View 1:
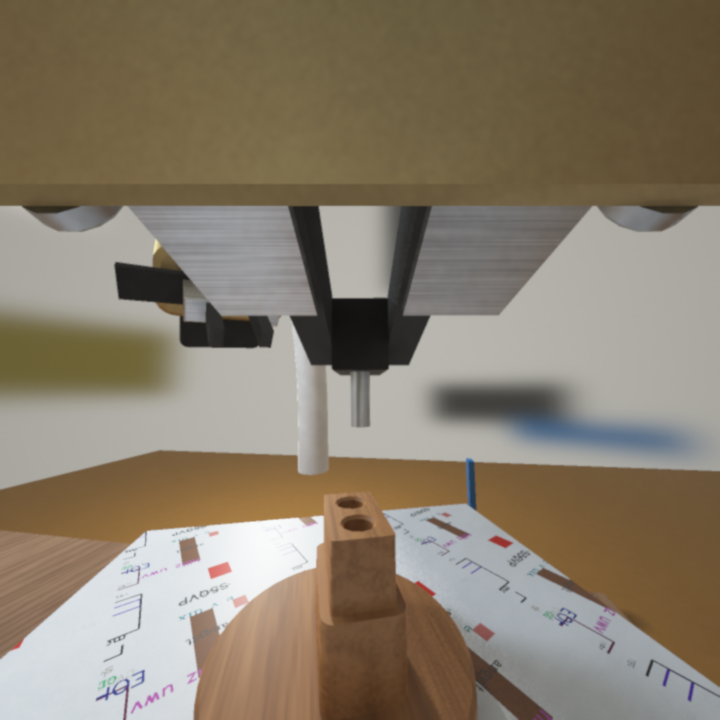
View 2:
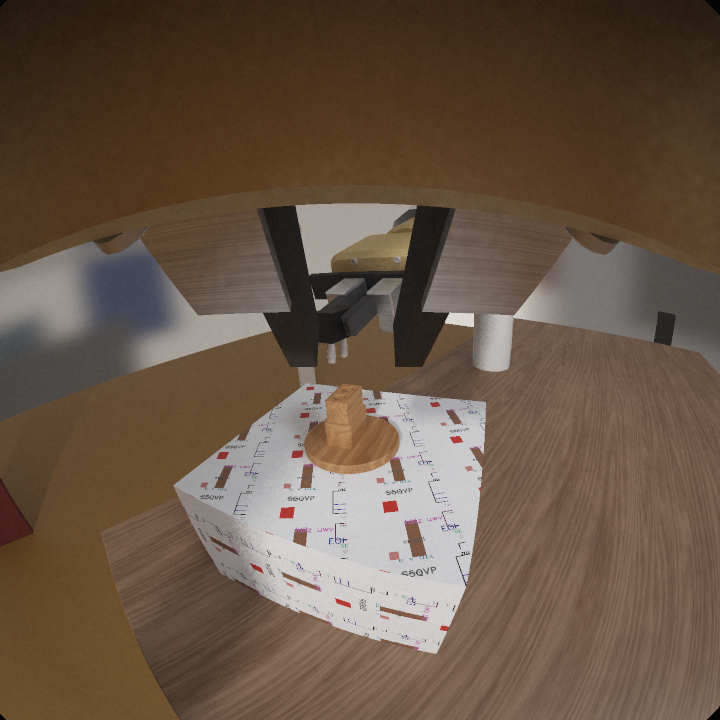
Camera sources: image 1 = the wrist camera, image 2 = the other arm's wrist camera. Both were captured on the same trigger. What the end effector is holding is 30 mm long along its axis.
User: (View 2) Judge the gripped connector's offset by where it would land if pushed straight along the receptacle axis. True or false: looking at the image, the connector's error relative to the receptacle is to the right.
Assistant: False
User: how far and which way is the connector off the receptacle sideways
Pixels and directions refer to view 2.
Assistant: 1.8 mm left
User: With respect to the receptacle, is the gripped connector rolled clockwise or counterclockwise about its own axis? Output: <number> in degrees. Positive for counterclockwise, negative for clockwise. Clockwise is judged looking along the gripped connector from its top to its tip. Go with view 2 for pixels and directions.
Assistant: -10
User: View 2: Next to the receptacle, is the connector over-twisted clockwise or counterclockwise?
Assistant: clockwise
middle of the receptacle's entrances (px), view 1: [354, 511]
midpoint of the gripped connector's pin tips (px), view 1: [360, 423]
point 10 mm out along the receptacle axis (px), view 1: [354, 470]
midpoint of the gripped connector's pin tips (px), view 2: [338, 359]
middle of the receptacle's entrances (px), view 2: [344, 392]
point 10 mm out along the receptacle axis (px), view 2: [342, 377]
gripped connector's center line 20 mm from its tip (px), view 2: [335, 326]
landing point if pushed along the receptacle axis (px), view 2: [341, 392]
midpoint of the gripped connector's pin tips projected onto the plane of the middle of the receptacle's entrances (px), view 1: [360, 510]
